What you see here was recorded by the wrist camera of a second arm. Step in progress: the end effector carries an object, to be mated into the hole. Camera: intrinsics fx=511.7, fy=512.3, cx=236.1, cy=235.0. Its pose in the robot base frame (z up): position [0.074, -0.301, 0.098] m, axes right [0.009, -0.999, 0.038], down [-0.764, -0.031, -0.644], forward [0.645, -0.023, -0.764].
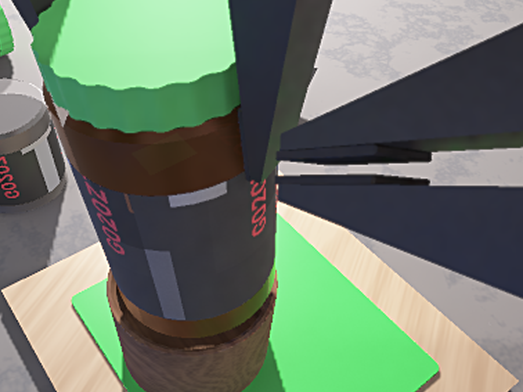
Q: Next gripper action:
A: Swing the object's tail end 5° right, pivoting on its leading end. Move the object 2.0 mm left and 2.8 mm away from the camera. Then push it straight in.

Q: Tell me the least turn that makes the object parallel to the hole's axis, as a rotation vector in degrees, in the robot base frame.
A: [5, 0, 0]

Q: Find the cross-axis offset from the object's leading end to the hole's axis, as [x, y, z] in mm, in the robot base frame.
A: [2.6, 2.2, 0.0]

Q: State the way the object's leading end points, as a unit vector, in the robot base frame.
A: [0.00, -0.08, -1.00]

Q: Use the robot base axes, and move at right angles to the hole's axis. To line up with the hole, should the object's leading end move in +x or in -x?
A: +x
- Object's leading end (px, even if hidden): (197, 270)
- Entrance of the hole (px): (193, 277)
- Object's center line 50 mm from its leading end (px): (182, 185)
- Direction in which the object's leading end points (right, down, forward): [0.04, 0.64, 0.77]
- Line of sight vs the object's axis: 37°
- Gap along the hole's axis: 8.9 mm
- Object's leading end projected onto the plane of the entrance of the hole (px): (197, 282)
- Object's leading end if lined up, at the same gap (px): (192, 265)
